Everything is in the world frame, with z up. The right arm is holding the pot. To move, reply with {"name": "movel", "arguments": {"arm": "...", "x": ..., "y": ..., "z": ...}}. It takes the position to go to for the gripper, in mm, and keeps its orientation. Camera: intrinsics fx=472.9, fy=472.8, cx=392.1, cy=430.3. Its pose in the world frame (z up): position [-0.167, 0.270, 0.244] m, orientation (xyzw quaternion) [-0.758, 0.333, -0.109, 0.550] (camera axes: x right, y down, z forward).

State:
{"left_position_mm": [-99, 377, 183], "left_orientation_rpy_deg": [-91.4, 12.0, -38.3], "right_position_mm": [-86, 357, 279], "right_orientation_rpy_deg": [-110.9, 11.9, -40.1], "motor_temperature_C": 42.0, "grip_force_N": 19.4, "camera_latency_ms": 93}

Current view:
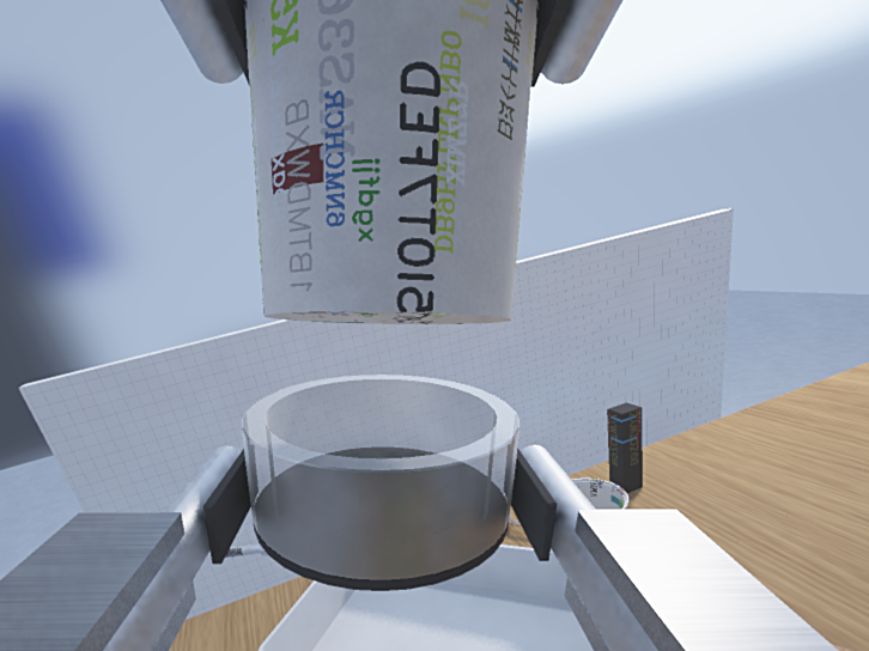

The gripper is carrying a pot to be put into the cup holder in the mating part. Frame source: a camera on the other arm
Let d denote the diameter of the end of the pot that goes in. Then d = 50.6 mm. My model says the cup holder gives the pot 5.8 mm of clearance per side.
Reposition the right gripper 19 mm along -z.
{"name": "movel", "arguments": {"arm": "right", "x": -86, "y": 357, "z": 260}}
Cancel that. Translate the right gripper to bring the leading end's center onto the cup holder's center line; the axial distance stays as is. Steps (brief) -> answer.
Now at [-86, 357, 279]
Move by [12, 18, 0]
x: -86 + 12 = -74
y: 357 + 18 = 375
z: 279 + 0 = 279
=> {"name": "movel", "arguments": {"arm": "right", "x": -74, "y": 375, "z": 279}}
